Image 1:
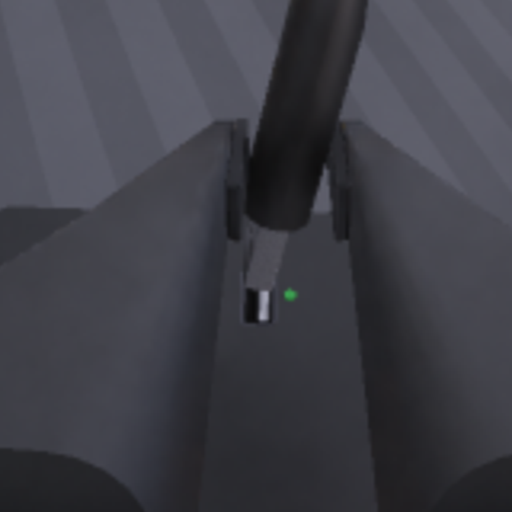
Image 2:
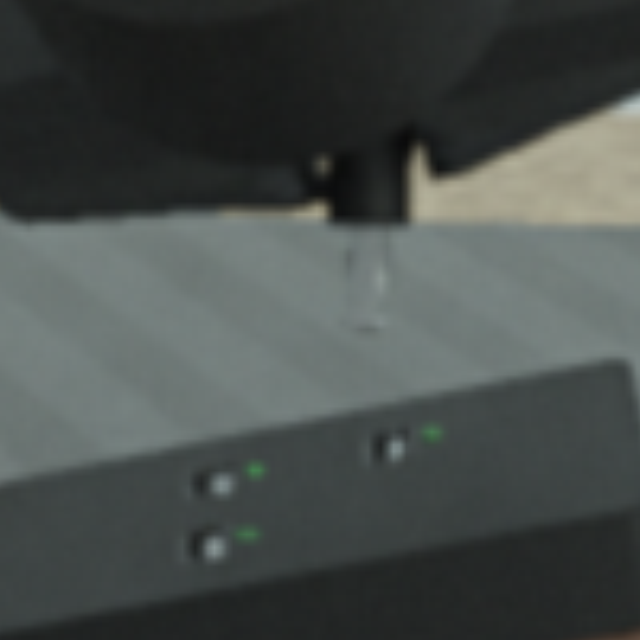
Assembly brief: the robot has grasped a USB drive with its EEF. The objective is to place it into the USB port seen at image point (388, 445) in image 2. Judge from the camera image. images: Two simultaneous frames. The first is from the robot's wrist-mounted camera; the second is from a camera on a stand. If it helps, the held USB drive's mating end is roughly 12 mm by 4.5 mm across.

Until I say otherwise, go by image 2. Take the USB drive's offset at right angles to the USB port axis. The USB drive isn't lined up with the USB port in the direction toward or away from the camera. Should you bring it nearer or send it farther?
Farther
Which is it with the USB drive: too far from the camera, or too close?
Too close to the camera, 9.5 mm.
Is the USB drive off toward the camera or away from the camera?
toward the camera
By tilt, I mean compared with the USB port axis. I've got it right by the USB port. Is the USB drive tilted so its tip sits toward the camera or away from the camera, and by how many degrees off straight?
Tip toward the camera, 12°
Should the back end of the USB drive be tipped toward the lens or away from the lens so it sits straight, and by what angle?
Toward the lens, 12°
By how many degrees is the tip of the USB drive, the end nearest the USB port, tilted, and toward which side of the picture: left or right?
14° to the left
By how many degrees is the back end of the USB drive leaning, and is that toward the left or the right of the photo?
14°, toward the right.
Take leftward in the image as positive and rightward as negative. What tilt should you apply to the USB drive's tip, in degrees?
-14°
